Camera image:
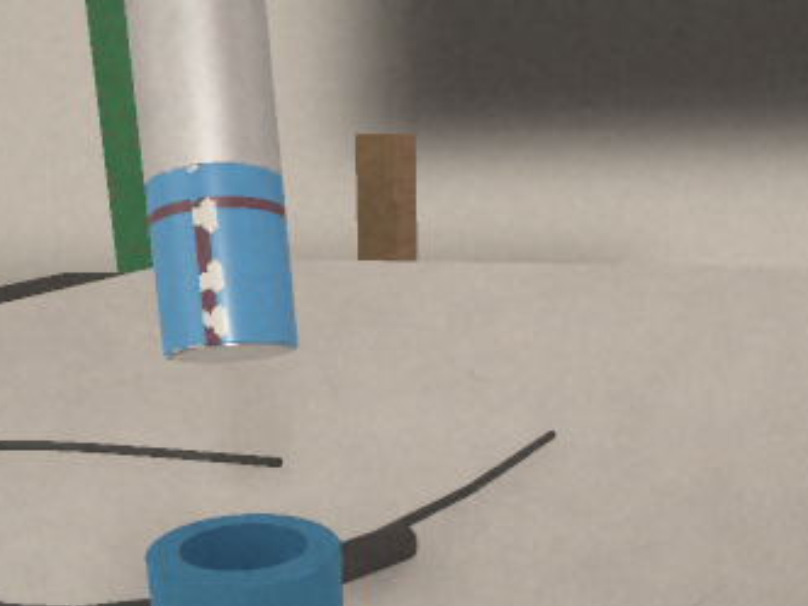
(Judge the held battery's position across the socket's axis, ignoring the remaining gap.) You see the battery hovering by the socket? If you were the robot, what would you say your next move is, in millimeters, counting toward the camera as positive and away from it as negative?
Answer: +1.7 mm
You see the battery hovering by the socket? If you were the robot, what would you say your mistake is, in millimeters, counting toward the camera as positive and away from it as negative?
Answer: -1.7 mm
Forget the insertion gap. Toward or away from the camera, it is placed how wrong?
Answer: Too far away from the camera
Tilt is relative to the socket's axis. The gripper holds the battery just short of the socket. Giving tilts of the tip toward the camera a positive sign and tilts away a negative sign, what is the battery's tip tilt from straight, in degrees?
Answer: +18°
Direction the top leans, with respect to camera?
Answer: Away from the camera.
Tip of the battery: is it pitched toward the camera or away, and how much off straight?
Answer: Toward, 18°
